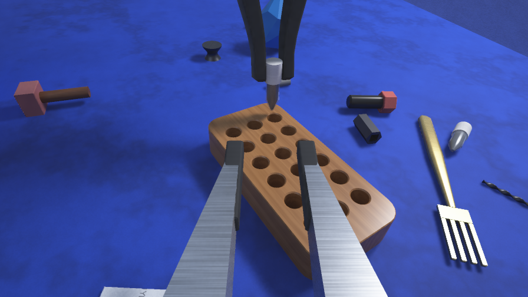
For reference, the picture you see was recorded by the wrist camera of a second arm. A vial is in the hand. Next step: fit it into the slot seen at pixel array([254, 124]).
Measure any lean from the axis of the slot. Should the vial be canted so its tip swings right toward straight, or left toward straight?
Left

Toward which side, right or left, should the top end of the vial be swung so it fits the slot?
right

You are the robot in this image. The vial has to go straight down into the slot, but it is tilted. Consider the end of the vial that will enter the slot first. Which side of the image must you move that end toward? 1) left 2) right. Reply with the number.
1

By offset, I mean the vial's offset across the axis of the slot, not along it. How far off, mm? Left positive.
-12 mm

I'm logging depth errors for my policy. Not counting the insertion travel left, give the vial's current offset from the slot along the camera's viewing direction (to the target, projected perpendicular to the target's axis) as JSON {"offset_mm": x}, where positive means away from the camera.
{"offset_mm": 14}
